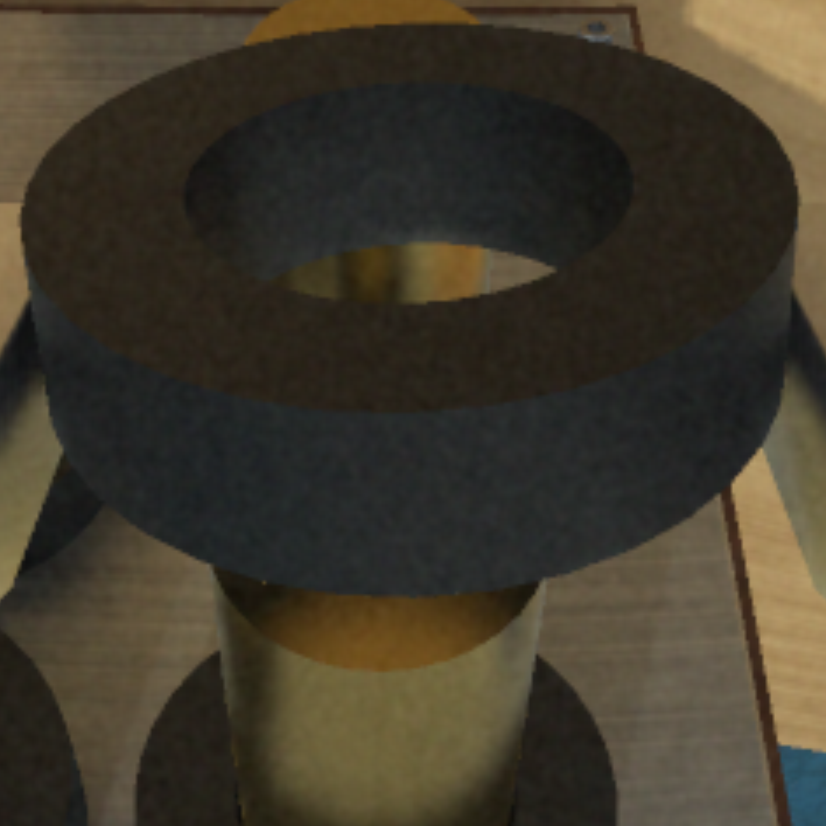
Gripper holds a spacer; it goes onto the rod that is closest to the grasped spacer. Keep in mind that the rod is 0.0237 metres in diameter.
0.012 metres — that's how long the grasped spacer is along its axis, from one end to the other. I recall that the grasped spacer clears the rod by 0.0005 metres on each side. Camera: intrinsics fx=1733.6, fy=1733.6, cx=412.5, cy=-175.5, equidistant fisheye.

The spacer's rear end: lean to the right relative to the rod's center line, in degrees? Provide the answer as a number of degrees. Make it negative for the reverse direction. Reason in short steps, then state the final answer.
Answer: Leading end at x=415, y=352
10 mm back along its center line: x=408, y=204
If it were straight, that would be at x=419, y=234
The difference has a component of 10.6 px to the left
At about 18.4 px/mm, that's 10.6 / 18.4 = 0.6 mm
Its rear end leans asin(0.6 / 10) = 3° that way, so its leading end points to the right
Final answer: -3

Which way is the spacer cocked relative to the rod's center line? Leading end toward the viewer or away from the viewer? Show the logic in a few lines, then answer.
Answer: If it were straight, the spacer would be seen about 40° from end-on
It's seen about 55° from end-on
Its rear end leans 55 - 40 = 15° away from the viewer, so its leading end points toward the viewer
Final answer: toward

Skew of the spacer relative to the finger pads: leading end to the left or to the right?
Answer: right

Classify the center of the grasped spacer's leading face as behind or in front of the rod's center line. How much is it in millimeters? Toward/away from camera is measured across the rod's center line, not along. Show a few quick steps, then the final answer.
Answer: Leading end at x=415, y=352, rod at x=379, y=523
Gap along the axis ≈ 22.1 mm
Pushed straight on, it lands at x=407, y=558
Its miss has a component of 34.5 px toward the viewer
Scale that way ≈ 12.03 px/mm
Offset = 34.5 / 12.03 = 2.9 mm
Final answer: 2.9 mm in front
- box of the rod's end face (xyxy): [206, 392, 552, 670]
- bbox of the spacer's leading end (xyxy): [48, 176, 784, 599]
